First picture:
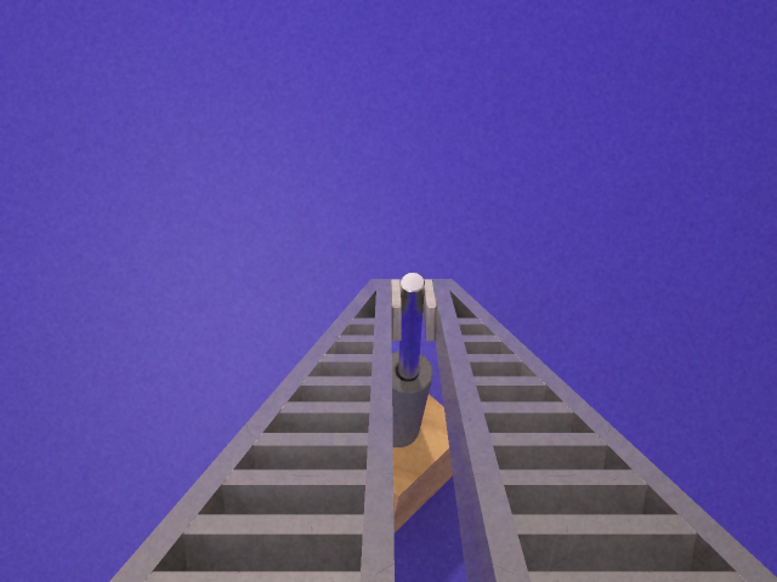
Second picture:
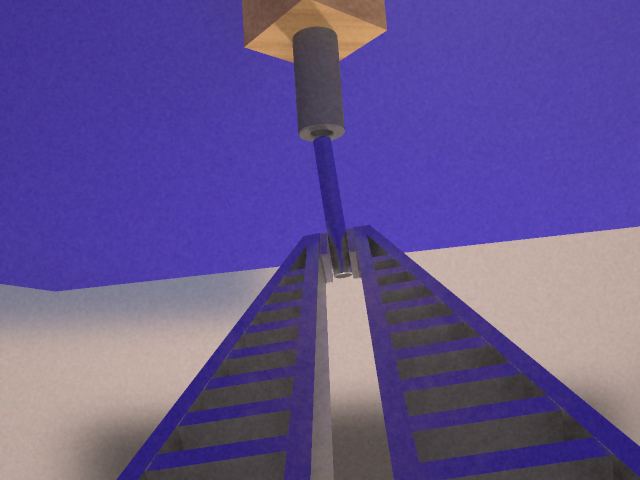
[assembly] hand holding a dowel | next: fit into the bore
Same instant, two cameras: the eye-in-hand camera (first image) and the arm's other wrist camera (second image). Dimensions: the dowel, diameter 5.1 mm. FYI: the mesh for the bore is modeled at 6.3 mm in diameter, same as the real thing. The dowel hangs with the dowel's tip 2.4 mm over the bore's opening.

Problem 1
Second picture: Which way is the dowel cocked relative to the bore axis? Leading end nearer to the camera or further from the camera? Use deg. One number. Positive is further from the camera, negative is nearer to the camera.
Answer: +6

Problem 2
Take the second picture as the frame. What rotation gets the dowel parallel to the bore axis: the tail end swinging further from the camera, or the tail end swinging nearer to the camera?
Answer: Further

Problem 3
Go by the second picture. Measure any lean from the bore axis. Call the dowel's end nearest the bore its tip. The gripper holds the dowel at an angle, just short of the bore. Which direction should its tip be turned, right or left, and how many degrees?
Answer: Right, 5 degrees

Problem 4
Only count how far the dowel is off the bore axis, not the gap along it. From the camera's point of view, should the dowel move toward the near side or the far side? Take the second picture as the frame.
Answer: Toward the far side.

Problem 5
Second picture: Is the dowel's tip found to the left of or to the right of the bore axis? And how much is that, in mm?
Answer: Left, 0.1 mm

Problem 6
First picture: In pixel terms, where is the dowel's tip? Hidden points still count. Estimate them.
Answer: (408, 370)

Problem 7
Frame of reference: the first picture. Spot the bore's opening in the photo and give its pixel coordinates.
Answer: (407, 370)

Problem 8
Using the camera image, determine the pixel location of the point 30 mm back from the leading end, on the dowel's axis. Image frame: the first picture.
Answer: (411, 307)

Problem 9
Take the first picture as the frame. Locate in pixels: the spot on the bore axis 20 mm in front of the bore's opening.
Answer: (416, 324)

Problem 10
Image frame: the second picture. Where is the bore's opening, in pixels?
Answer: (321, 134)

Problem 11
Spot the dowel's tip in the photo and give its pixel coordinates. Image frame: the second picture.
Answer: (321, 140)

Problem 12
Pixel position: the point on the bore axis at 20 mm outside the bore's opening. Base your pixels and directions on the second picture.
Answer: (326, 201)

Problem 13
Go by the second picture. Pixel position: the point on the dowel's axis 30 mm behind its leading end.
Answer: (337, 240)

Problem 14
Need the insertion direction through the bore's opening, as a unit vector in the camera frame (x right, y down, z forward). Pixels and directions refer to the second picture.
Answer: [-0.07, -0.98, 0.20]

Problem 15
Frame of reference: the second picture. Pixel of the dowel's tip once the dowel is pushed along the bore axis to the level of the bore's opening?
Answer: (321, 132)

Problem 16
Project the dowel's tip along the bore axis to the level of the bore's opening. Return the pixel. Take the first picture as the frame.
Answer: (407, 375)
